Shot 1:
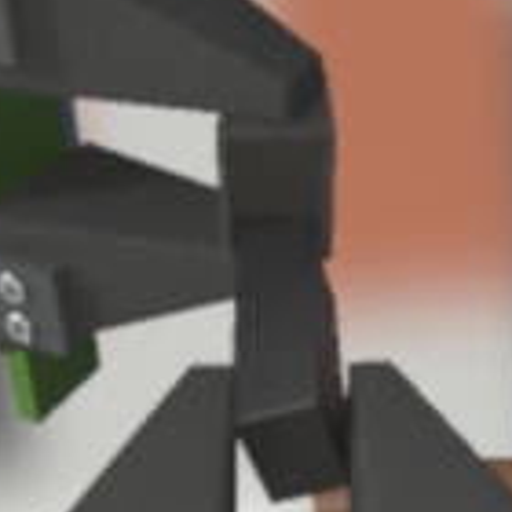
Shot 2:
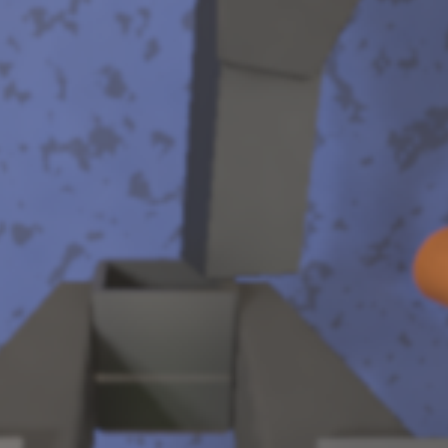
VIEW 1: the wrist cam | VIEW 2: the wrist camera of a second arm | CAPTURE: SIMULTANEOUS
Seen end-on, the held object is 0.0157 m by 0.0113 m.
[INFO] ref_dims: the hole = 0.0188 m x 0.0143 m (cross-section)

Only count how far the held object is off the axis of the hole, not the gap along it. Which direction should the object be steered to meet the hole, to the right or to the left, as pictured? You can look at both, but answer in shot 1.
It should be steered to the left.

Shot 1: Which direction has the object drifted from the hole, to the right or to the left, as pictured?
It has drifted to the right.

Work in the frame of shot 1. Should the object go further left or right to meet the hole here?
left

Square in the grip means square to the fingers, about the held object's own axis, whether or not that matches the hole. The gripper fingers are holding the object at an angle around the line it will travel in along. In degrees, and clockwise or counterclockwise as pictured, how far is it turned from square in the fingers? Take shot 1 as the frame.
18.2 degrees, counterclockwise

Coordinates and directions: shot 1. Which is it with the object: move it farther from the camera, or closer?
Move it closer to the camera, 11.7 mm.

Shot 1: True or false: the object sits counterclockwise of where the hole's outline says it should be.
True.

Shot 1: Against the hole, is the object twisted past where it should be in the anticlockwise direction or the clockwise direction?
anticlockwise

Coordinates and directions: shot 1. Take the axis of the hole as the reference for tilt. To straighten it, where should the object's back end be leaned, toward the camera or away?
It should be leaned toward the camera.

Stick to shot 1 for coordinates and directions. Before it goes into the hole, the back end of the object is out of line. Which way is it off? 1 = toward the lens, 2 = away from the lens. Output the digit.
2

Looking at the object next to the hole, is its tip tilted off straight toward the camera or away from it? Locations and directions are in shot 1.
Its tip is tilted off toward the camera.
